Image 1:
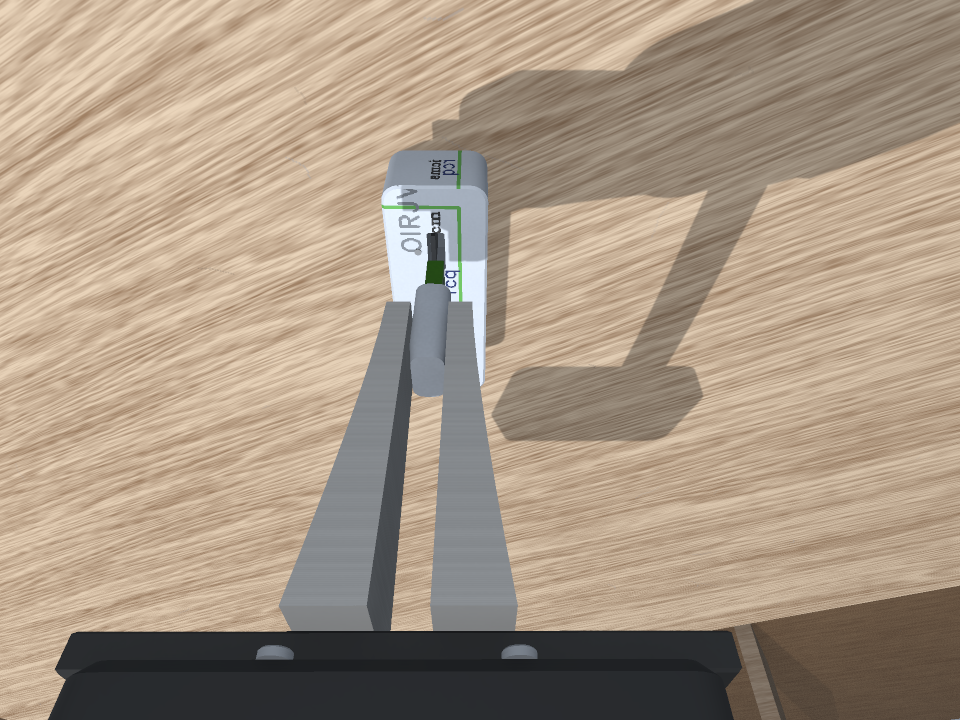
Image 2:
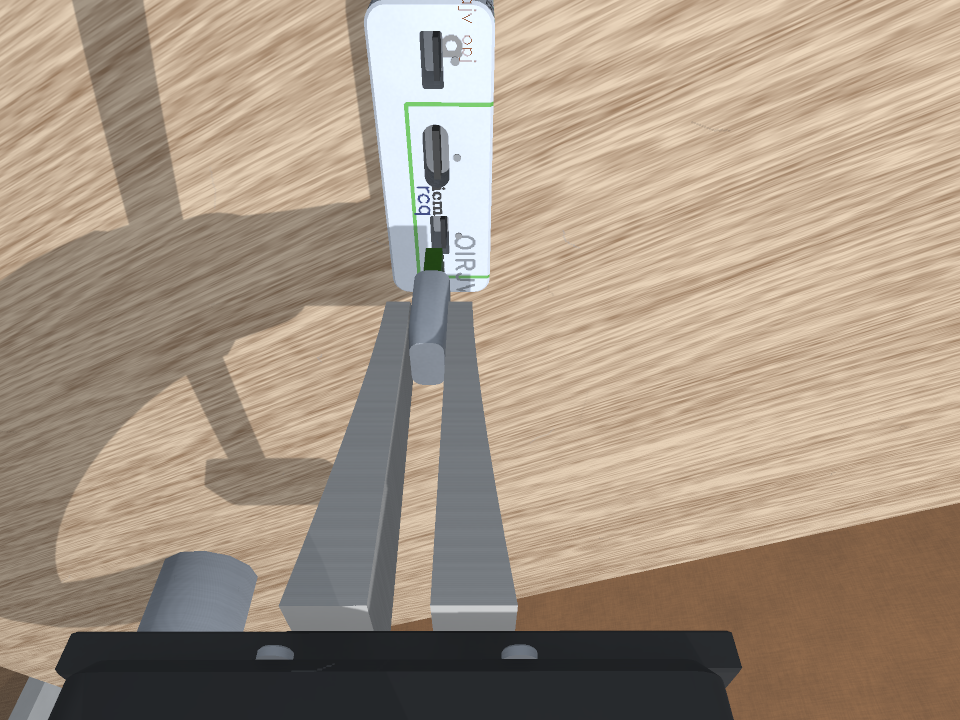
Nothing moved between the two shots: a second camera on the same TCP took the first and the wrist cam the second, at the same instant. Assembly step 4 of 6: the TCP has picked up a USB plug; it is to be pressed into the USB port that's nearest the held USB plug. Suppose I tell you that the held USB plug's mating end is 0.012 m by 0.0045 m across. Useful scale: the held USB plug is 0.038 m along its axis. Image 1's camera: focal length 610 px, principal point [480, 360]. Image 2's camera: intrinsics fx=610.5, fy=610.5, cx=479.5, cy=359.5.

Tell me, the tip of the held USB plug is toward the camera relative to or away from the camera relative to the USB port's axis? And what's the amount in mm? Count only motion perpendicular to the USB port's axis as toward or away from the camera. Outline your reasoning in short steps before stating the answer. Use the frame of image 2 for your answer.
Image 2: leading end at [435, 266], USB port at [439, 235]
Image 1: leading end at [436, 278], USB port at [436, 251]
Let g be the gap along the axis, d the offset away from image 2's camera, and s the offset to the right in image 2
s ≈ -0.6 mm
In image 2 it looks 8.2 mm out along the axis: 0.54 g + 0.84 d = 8.2
In image 1 it looks 7.0 mm out along the axis: 0.56 g - 0.83 d = 7.0
Solving: g = 13.8 mm, d = 0.9 mm
=> away, 0.9 mm
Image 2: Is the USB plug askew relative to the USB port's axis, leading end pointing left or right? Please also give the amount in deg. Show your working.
Leading end at [435, 266]
30 mm back along its center line: [429, 341]
If it were straight, that would be at [428, 341]
The difference has a component of 0.5 px right
At about 4.29 px/mm, that's 0.5 / 4.29 = 0.1 mm
Its back end leans asin(0.1 / 30) = 0° that way
=> 0°
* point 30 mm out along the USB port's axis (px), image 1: [430, 318]
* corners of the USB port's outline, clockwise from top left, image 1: [426, 233], [444, 233], [445, 269], [428, 269]
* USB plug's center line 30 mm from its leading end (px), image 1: [430, 354]
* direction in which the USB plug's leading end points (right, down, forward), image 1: [0.00, -0.70, 0.71]
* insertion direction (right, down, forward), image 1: [0.00, -0.70, 0.72]
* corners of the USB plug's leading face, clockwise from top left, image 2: [425, 247], [442, 247], [444, 284], [427, 284]
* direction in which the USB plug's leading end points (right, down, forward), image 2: [-0.01, -0.70, 0.72]
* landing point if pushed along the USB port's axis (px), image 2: [437, 238]
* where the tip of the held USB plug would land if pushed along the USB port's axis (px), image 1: [438, 249]
